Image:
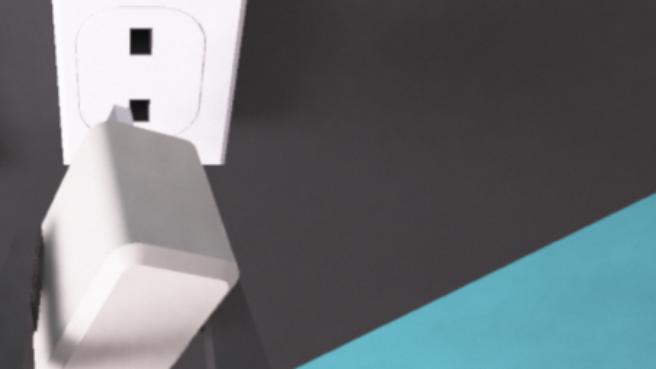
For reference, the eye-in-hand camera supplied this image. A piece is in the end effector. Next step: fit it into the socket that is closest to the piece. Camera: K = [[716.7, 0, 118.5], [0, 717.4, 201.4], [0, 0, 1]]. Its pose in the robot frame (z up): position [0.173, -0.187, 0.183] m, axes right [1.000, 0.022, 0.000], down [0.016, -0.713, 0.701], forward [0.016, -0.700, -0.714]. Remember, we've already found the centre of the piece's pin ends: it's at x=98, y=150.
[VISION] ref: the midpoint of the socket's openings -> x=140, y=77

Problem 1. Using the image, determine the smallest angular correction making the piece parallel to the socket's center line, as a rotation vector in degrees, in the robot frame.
[1, -8, 0]

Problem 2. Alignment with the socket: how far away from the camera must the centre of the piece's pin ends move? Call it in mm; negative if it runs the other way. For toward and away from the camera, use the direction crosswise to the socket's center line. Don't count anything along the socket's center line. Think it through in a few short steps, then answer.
Tip at x=98, y=150, socket at x=140, y=77
Gap along the axis ≈ 26.3 mm
Pushed straight in, it lands at x=100, y=87
Its miss has a component of 9.1 px away from the camera
Scale that way ≈ 3.09 px/mm
Offset = 9.1 / 3.09 = 2.9 mm
Answer: -2.9

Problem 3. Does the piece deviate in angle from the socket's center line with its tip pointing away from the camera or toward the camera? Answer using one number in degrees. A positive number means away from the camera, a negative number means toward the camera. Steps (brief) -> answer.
If it were straight, the piece would be seen about 40° from end-on
It's seen about 39° from end-on
Its tail end leans 40 - 39 = 1° toward the camera, so its tip points away from the camera
Answer: 1

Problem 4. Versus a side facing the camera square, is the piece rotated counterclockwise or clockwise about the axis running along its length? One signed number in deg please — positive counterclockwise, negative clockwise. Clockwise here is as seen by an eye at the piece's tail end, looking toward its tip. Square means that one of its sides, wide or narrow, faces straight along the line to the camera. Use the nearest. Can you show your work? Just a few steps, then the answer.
Across its tip, its midline runs from x=91, y=148 to x=106, y=152
Square to the camera, that would run from x=90, y=151 to x=106, y=148
So it's rolled about 30° clockwise
Answer: -30

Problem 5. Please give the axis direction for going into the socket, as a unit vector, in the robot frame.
[0.00, 0.00, -1.00]

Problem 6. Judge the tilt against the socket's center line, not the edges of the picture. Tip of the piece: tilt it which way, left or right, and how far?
8° to the right

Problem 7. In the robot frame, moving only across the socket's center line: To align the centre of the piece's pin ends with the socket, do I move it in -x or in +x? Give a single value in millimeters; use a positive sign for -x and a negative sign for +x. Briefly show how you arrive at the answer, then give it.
Move right ≈ 10.6 mm, along [1.00, 0.03, 0.00]
Move away from the camera ≈ -2.9 mm, along [0.03, -1.00, 0.00]
x: 10.6 × 1.0 + -2.9 × 0.03 = 10.5 mm
Answer: -10.5

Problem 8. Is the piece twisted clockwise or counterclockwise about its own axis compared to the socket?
Clockwise

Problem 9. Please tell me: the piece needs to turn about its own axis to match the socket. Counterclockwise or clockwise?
Counterclockwise

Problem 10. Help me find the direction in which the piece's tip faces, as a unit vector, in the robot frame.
[-0.14, -0.02, -0.99]

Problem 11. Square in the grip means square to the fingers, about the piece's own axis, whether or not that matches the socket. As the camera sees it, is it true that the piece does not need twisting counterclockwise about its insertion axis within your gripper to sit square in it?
No

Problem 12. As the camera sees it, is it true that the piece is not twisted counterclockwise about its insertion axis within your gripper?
Yes

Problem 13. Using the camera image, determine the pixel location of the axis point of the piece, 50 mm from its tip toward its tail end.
x=128, y=312

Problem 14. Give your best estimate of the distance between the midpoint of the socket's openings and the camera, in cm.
19.5 cm

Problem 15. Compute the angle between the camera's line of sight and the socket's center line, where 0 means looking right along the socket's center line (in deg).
35°

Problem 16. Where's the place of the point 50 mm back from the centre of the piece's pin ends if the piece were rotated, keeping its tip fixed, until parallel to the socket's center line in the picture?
x=93, y=317
